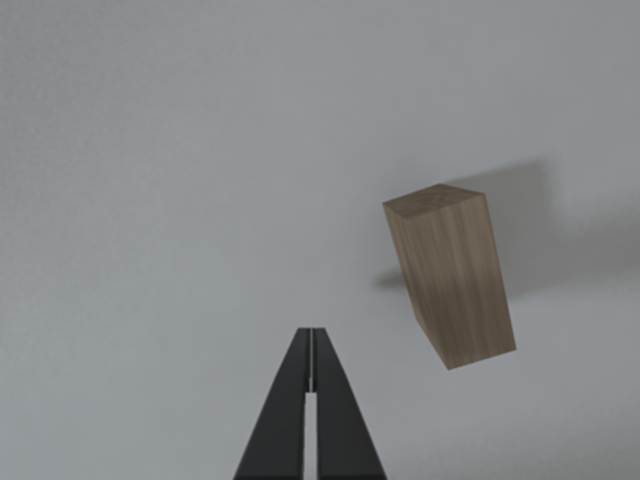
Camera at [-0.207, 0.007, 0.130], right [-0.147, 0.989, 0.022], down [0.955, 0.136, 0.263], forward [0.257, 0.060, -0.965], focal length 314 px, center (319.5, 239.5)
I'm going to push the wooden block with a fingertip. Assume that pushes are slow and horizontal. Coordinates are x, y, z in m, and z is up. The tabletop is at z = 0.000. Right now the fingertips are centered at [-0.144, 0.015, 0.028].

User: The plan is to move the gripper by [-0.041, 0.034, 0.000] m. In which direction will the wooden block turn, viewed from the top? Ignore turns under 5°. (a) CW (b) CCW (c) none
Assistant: a

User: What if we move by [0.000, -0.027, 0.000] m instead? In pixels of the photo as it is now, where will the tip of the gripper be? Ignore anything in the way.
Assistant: [238, 323]

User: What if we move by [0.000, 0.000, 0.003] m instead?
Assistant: [311, 337]

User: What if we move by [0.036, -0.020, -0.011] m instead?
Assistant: [252, 386]

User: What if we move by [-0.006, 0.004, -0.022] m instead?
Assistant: [322, 294]

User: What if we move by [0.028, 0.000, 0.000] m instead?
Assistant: [301, 395]
